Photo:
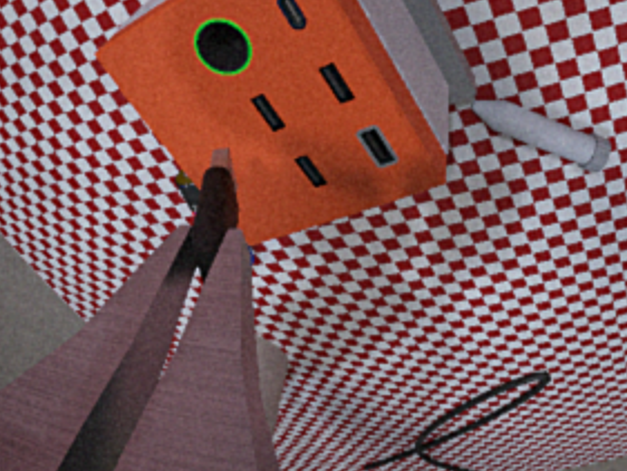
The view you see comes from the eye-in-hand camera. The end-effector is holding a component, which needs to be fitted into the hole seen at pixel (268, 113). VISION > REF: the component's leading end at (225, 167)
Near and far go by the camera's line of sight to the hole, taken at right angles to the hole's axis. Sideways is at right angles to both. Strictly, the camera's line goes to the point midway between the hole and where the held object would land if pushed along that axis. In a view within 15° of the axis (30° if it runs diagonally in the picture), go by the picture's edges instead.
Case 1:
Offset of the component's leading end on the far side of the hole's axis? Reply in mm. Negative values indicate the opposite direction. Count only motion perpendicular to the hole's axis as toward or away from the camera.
8.4
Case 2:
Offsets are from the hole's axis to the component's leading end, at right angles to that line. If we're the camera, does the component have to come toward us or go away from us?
toward us
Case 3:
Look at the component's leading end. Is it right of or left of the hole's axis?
Left
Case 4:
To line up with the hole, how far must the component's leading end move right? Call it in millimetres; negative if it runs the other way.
4.2
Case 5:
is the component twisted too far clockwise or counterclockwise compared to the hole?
clockwise
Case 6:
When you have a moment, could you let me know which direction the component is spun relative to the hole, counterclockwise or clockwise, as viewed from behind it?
Clockwise
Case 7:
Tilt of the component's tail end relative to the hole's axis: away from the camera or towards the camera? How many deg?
Towards, 16°
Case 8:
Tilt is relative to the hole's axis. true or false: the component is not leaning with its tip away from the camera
false
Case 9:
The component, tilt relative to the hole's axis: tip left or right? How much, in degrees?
Left, 9°
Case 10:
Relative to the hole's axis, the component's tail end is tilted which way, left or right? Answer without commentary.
Right
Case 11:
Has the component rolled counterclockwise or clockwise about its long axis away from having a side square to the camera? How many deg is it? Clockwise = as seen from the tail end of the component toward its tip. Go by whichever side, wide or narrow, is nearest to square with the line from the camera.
Counterclockwise, 20°
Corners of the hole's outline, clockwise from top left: (249, 99), (263, 93), (286, 126), (273, 132)
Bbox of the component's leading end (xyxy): [212, 147, 237, 187]
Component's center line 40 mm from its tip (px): (211, 264)
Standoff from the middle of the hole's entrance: 18.9 mm
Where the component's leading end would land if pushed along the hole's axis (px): (245, 126)
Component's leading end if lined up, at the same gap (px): (249, 154)
